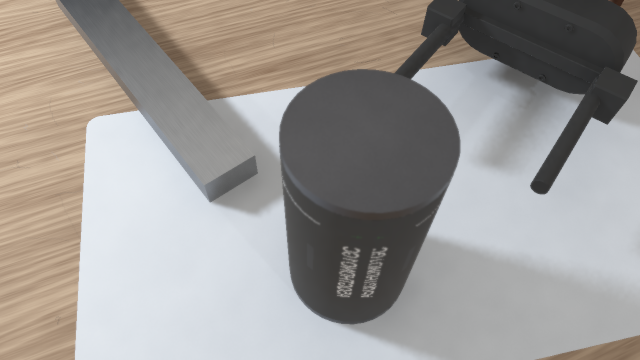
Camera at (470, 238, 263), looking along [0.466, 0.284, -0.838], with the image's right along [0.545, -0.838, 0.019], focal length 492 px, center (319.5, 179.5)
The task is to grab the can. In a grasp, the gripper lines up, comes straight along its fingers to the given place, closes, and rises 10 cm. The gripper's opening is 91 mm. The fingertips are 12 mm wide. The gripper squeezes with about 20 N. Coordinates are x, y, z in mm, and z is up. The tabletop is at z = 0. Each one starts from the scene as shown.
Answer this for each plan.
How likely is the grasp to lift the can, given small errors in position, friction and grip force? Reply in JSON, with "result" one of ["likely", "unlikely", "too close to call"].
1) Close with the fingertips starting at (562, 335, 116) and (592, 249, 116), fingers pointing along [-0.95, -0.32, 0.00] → {"result": "likely"}
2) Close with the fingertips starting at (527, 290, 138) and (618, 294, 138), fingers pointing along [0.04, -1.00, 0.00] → {"result": "unlikely"}
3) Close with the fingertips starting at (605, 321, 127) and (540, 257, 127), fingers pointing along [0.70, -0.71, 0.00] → {"result": "unlikely"}
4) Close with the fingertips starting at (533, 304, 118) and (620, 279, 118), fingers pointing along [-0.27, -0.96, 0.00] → {"result": "too close to call"}
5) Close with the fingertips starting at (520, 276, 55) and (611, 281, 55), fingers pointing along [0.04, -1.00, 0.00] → {"result": "likely"}
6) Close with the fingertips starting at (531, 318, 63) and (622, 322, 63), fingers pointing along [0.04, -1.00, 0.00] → {"result": "unlikely"}
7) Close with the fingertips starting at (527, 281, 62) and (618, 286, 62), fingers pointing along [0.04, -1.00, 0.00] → {"result": "likely"}
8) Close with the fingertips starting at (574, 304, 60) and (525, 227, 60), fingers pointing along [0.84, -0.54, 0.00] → {"result": "unlikely"}
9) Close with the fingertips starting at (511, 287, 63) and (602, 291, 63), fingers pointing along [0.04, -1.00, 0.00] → {"result": "unlikely"}
